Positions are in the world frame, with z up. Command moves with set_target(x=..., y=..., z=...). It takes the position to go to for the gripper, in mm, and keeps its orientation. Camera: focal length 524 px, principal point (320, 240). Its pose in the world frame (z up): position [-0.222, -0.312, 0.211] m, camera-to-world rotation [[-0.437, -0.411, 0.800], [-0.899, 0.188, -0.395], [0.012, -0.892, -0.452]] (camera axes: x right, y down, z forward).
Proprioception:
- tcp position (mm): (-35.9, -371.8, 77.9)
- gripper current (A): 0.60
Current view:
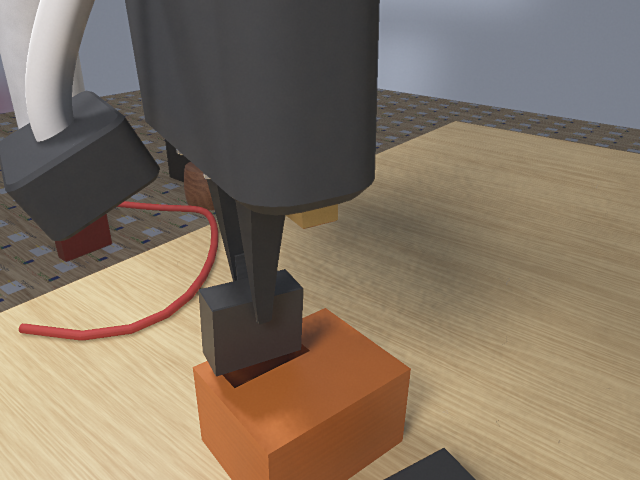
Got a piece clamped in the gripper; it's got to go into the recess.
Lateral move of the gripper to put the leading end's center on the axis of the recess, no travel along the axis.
set_target(x=-34.0, y=-377.5, z=77.9)

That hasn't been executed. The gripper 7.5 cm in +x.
set_target(x=39.1, y=-371.8, z=77.9)
